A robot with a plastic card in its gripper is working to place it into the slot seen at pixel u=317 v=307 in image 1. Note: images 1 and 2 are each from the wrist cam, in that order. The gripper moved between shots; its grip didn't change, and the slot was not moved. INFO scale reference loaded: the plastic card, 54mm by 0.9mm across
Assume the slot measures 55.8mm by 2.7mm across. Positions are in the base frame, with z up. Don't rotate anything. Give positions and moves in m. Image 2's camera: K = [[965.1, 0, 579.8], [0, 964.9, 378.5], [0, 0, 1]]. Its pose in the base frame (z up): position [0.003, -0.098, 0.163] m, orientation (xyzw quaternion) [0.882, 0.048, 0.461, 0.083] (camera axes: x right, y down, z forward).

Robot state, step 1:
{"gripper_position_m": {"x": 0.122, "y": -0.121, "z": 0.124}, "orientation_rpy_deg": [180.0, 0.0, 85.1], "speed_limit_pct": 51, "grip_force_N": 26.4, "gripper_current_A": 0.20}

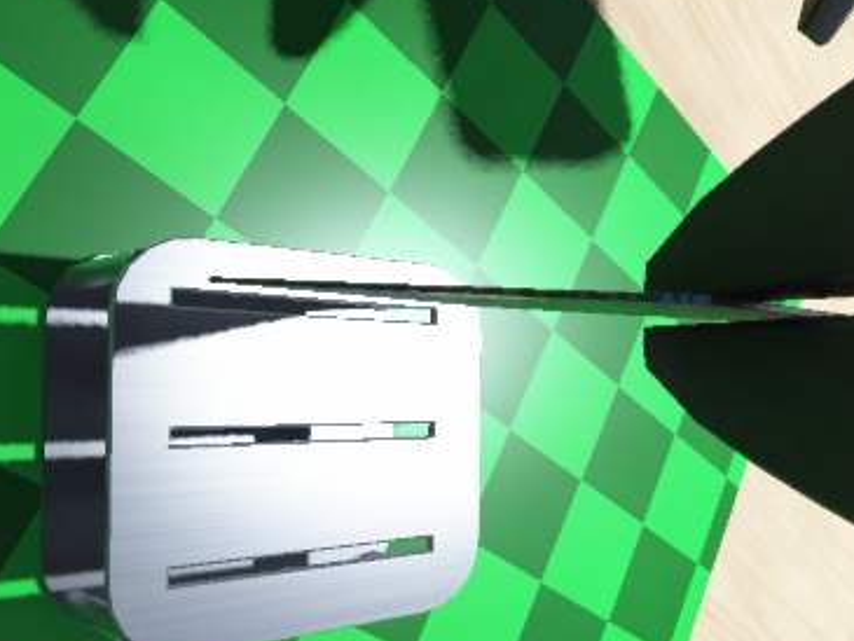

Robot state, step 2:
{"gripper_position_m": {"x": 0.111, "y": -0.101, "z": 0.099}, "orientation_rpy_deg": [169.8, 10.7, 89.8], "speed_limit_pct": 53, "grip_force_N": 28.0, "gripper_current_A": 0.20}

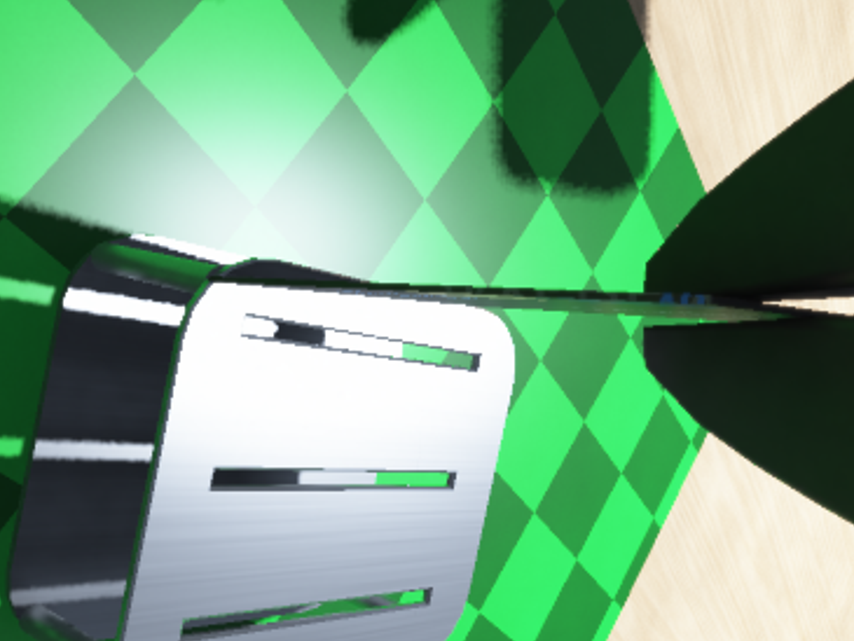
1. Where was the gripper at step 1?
{"x": 0.122, "y": -0.121, "z": 0.124}
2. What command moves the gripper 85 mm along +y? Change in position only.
{"x": 0.000, "y": 0.085, "z": 0.000}
